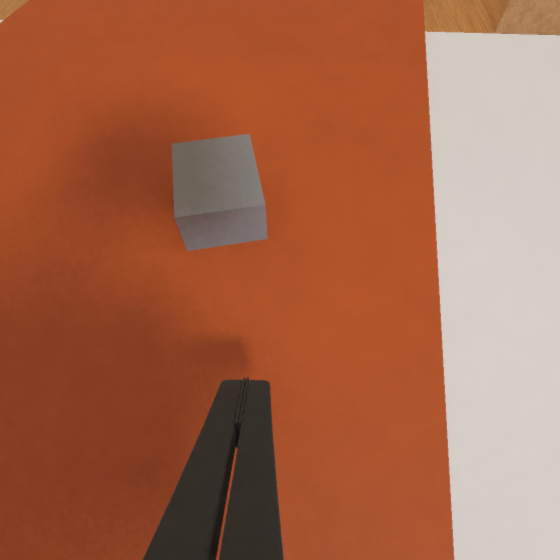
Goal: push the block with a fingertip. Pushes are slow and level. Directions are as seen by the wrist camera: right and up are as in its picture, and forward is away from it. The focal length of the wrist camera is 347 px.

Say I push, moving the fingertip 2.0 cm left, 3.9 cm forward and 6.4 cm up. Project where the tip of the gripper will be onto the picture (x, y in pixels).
(203, 190)

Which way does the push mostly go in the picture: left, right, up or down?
up

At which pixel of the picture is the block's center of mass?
(219, 191)

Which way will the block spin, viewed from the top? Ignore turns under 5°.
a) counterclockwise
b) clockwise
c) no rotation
b
